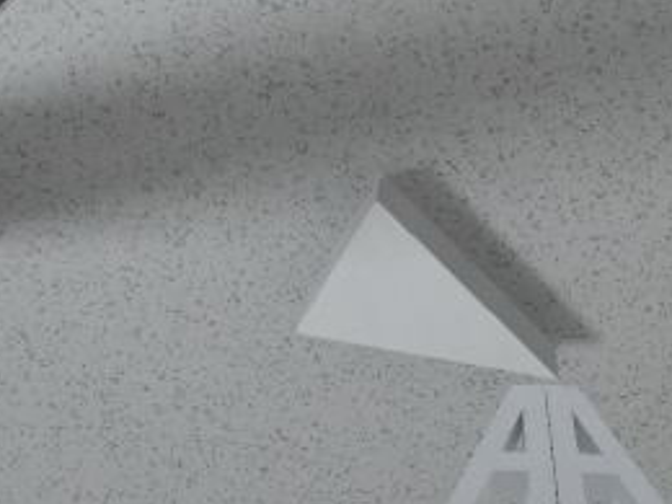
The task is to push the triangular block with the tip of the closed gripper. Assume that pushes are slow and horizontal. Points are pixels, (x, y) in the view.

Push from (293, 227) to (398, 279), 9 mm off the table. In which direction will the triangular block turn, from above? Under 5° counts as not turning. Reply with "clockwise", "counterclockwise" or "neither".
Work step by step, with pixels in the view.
In the view, it goes mostly right.
The center of mass is at (413, 289).
The push's line passes through the center of mass.
Pushing right, through the center of mass, slides it with almost no turn.
Answer: neither
